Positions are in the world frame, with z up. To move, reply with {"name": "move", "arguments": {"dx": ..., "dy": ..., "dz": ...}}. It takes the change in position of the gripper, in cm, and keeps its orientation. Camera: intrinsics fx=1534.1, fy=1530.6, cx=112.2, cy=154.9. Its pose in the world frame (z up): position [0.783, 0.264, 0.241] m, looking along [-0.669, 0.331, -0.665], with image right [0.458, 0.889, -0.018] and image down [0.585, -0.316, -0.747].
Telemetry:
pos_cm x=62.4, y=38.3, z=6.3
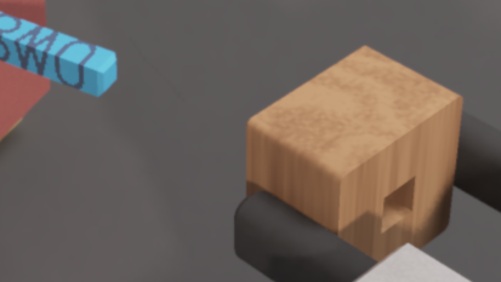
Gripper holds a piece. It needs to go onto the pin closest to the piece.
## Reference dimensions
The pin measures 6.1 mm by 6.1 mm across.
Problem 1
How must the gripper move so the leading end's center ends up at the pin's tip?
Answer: {"name": "move", "arguments": {"dx": -3.4, "dy": -2.1, "dz": 0.0}}

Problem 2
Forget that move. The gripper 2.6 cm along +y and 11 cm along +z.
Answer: {"name": "move", "arguments": {"dx": 0.0, "dy": 2.6, "dz": 11.0}}
